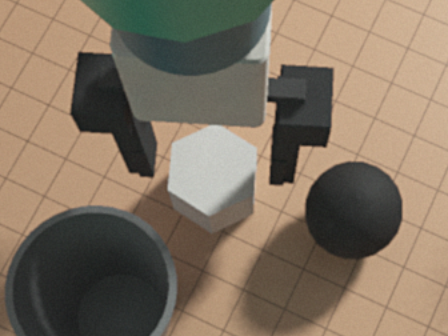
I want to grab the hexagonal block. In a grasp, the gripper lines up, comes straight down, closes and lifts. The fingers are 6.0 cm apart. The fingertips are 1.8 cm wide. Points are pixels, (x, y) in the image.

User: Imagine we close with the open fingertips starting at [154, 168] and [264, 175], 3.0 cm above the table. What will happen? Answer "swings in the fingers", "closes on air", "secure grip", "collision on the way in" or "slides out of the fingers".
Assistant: secure grip
